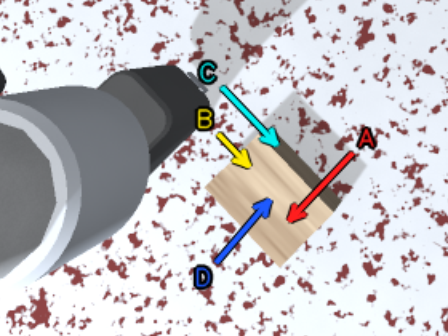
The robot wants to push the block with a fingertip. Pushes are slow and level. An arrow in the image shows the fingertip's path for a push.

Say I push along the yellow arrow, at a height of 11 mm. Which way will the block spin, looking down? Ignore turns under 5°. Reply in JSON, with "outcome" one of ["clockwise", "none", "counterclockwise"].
{"outcome": "none"}
